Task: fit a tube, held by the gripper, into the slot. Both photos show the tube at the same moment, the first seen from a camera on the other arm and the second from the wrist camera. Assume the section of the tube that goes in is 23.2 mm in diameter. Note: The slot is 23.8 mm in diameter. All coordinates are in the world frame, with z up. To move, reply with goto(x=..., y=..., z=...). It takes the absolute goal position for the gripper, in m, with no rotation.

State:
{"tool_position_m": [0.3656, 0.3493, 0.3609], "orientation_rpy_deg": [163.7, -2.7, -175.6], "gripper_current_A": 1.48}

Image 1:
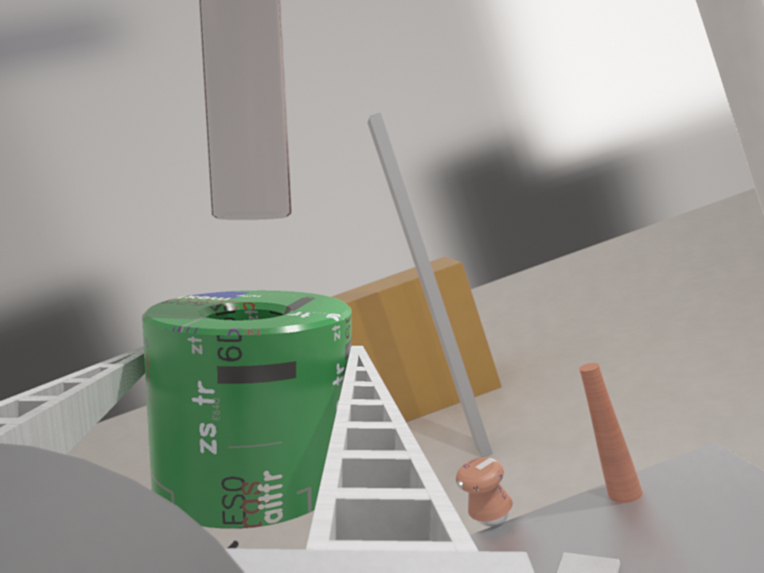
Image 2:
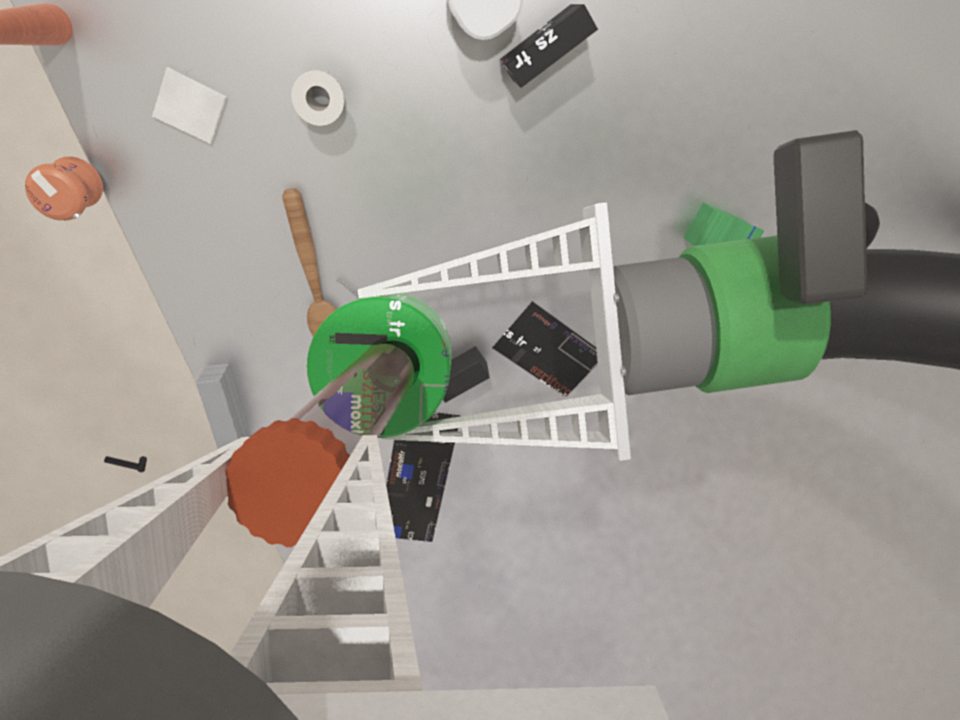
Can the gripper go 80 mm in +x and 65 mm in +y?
goto(x=0.4456, y=0.4143, z=0.3609)
